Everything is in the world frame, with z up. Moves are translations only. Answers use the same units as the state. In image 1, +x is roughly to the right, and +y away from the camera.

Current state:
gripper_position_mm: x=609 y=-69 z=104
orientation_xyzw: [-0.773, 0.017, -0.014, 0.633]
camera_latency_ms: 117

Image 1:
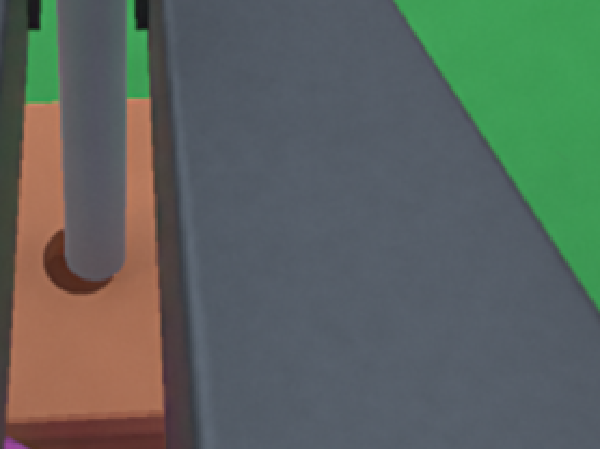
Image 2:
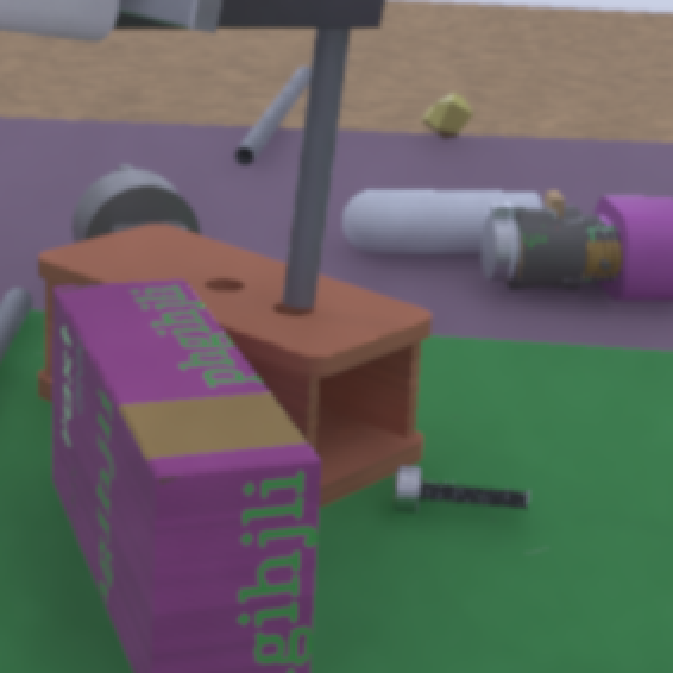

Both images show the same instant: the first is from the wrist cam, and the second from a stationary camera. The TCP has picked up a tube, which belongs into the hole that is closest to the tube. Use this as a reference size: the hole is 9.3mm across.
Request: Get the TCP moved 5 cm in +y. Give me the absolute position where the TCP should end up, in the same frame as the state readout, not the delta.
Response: x=609 y=-19 z=104
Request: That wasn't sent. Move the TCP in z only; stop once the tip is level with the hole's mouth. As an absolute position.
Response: x=609 y=-69 z=102
